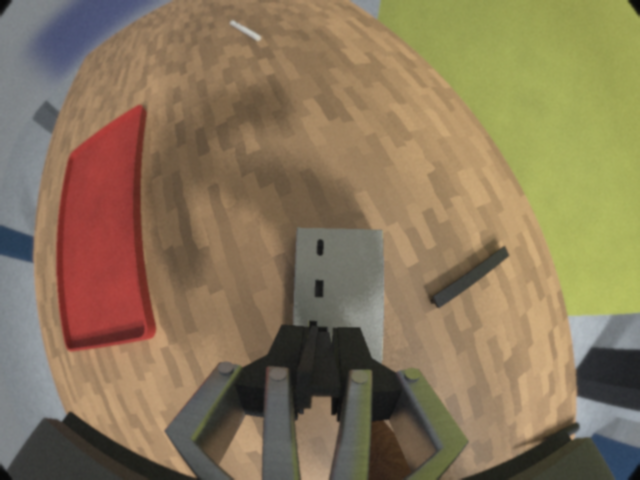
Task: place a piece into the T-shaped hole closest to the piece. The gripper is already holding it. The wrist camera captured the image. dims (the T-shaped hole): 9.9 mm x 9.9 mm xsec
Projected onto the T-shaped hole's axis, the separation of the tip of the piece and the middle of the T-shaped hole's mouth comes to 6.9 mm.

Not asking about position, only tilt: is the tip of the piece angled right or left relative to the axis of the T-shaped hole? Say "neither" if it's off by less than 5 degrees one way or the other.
neither
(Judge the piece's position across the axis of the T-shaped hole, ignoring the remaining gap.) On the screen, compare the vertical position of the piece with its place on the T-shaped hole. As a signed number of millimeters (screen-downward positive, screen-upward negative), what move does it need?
-1 mm
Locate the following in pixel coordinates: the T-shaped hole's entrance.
(318, 330)
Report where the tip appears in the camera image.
(320, 334)
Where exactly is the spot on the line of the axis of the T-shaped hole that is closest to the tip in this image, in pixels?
(317, 332)
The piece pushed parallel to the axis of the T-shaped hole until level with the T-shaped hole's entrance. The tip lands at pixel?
(320, 332)
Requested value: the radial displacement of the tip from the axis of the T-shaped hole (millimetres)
2 mm
